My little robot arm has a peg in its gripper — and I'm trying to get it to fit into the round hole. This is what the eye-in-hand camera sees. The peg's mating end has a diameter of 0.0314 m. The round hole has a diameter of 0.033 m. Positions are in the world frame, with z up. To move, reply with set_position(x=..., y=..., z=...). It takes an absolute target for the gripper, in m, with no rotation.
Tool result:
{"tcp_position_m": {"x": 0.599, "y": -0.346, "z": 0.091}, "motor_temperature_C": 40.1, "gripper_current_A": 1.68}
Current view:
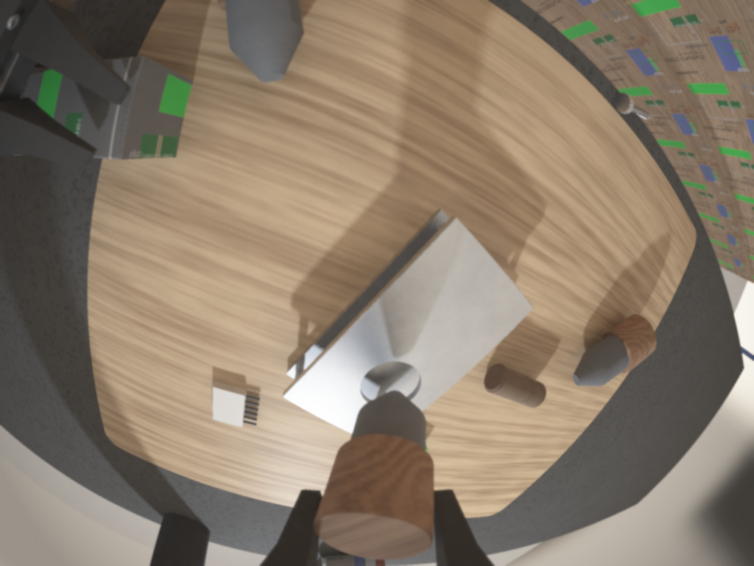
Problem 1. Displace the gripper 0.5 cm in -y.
set_position(x=0.599, y=-0.351, z=0.091)
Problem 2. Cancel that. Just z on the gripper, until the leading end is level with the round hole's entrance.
set_position(x=0.599, y=-0.346, z=0.080)
